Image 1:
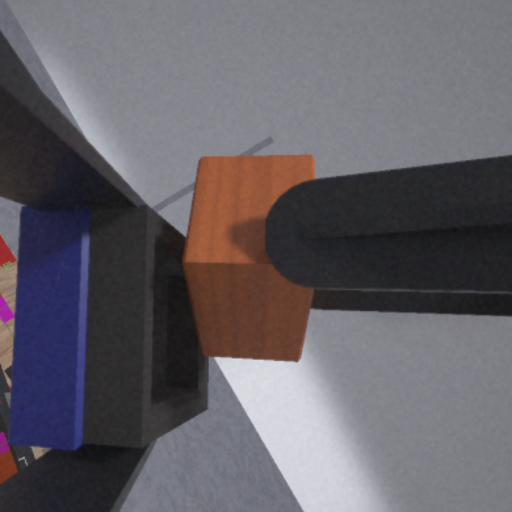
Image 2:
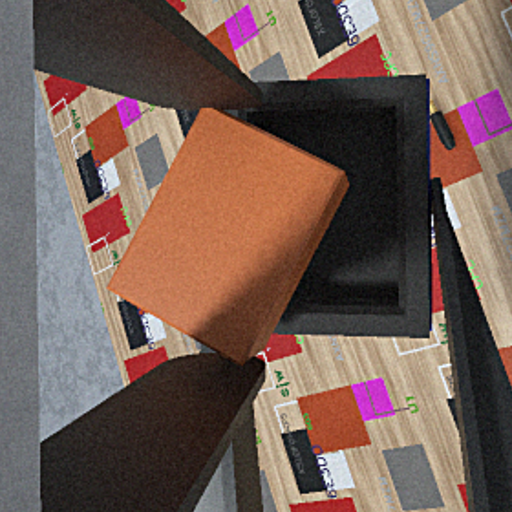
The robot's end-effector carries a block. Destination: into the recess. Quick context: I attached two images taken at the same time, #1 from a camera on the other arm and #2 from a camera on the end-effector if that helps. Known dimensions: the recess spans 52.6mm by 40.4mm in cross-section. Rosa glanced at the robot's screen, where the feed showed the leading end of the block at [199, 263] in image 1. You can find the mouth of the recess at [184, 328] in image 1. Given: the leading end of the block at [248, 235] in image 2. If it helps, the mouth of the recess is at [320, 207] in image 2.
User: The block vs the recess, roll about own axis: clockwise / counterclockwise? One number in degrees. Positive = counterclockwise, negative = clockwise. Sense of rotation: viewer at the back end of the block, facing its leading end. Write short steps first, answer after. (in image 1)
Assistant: Across its leading end, its midline runs from [193, 313] to [205, 220]
Matched to the recess, that would run from [196, 322] to [202, 206]
So it's rolled about 28° clockwise
Answer: -28
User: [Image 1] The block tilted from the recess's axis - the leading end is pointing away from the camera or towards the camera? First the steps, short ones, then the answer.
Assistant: Leading end at [199, 263]
10 mm back along its center line: [234, 264]
If it were straight, that would be at [234, 262]
The difference has a component of 0.6 px away from the camera
At about 0.63 px/mm, that's 0.6 / 0.63 = 1.0 mm
Its back end leans asin(1.0 / 10) = 6° that way, so its leading end points towards the camera
Answer: Towards
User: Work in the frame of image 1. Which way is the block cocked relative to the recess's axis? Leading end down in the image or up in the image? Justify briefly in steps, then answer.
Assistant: Leading end at [199, 263]
10 mm back along its center line: [234, 264]
If it were straight, that would be at [234, 262]
The difference has a component of 1.8 px down in the image
At about 3.57 px/mm, that's 1.8 / 3.57 = 0.5 mm
Its back end leans asin(0.5 / 10) = 3° that way, so its leading end points up in the image
Answer: Up
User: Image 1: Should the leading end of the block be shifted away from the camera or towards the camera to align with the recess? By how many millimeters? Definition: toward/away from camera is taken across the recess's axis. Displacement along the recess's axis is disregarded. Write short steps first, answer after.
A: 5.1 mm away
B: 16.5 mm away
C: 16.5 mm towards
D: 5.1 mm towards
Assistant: Leading end at [199, 263], recess at [184, 328]
Gap along the axis ≈ 6.2 mm
Pushed straight in, it lands at [178, 264]
Its miss has a component of 4.7 px towards the camera
Scale that way ≈ 0.93 px/mm
Offset = 4.7 / 0.93 = 5.1 mm
Answer: A
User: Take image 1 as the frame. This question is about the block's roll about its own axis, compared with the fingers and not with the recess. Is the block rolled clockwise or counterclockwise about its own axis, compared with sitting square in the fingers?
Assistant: Clockwise
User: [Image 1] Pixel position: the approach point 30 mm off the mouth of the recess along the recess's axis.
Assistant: [287, 329]
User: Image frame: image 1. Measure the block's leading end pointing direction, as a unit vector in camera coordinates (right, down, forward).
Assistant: [-0.98, -0.04, 0.19]
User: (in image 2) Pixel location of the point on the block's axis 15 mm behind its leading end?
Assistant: [236, 233]
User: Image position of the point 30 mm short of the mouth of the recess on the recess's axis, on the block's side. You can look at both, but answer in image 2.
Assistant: [303, 211]
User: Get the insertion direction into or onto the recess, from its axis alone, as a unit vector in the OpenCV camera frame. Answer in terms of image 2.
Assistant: [0.19, -0.01, 0.98]
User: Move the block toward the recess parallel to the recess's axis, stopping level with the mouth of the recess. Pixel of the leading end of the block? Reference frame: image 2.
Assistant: [253, 233]
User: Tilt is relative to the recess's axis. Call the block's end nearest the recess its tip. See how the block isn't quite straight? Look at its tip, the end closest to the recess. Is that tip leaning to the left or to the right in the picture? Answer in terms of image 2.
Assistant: Left
